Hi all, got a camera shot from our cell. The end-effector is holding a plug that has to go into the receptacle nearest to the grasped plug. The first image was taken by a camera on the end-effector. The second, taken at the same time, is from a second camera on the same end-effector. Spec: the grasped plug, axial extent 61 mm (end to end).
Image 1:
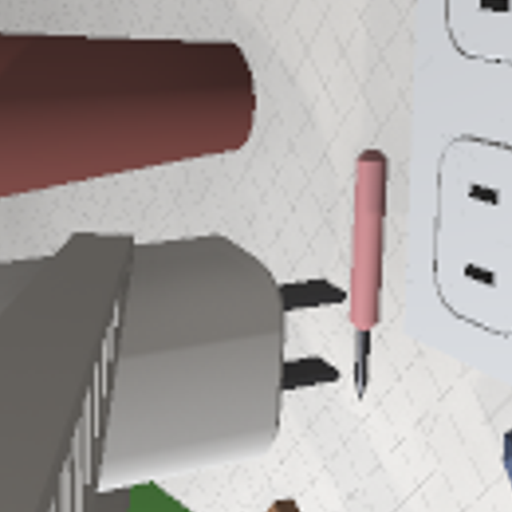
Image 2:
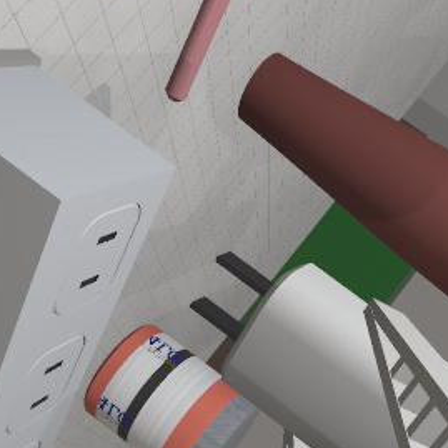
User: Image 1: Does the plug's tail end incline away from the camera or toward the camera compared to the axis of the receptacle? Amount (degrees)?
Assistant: 0°

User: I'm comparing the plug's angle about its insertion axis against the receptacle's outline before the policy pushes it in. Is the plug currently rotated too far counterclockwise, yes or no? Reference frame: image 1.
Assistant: No.

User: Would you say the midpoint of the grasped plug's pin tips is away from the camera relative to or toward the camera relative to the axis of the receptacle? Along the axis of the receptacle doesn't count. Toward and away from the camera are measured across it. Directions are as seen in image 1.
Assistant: Away

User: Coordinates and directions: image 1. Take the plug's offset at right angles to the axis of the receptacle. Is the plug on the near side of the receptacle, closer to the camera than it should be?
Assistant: No

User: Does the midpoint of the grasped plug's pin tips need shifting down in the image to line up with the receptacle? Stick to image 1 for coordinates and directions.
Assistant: No

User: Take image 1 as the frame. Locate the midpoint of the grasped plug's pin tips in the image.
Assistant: (333, 329)

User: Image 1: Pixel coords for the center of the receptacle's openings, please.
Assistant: (481, 234)

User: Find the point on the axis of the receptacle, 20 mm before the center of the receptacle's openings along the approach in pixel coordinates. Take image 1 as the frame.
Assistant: (372, 250)

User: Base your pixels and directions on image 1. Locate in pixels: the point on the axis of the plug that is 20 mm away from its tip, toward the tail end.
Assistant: (214, 349)

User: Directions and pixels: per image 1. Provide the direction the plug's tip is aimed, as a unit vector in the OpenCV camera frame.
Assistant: [0.90, -0.14, 0.42]

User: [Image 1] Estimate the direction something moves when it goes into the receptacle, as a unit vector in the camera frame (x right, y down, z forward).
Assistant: [0.90, -0.14, 0.41]

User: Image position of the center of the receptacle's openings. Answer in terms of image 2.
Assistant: (98, 260)

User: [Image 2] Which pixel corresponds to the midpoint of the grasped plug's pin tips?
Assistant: (208, 278)

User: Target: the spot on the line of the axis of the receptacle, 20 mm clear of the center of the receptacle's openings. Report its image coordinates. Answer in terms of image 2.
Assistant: (165, 310)

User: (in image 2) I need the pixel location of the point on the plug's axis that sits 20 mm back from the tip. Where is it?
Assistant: (279, 331)

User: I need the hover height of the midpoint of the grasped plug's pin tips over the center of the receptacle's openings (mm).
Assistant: 25

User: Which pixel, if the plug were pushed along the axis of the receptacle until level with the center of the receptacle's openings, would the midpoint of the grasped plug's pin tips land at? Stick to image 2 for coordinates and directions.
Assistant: (122, 214)

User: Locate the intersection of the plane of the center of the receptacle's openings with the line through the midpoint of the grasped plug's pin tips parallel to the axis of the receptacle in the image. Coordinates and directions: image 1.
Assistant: (467, 306)

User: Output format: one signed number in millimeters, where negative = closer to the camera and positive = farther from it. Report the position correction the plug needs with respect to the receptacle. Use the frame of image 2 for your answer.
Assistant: 4

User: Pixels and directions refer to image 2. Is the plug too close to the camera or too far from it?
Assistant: Too close
